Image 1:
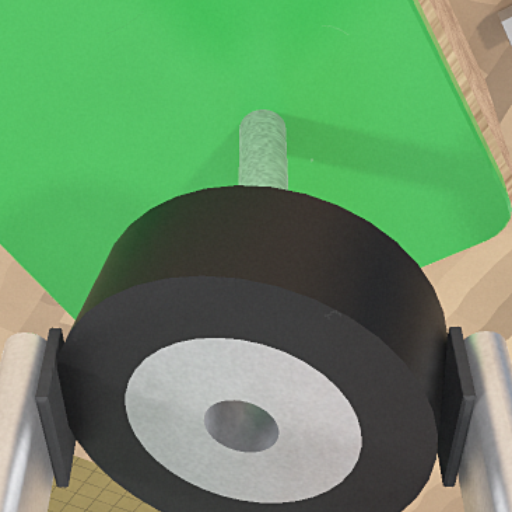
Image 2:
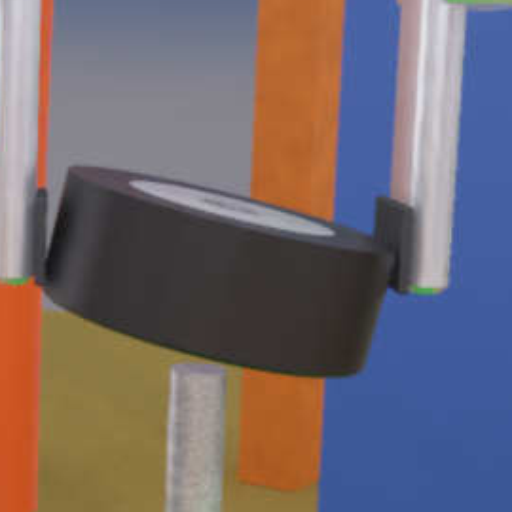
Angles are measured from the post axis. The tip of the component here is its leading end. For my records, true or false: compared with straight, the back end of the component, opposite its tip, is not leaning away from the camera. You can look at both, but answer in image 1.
True
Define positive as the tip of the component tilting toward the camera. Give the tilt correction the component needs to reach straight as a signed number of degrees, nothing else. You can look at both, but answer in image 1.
2
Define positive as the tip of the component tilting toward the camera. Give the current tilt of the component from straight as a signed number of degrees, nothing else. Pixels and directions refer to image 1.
-2
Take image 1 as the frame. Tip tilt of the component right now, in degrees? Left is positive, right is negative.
-12°
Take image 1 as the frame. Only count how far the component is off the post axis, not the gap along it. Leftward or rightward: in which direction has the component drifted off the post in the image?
Rightward
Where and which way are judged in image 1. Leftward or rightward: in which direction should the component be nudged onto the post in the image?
Leftward
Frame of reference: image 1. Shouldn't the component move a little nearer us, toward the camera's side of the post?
No
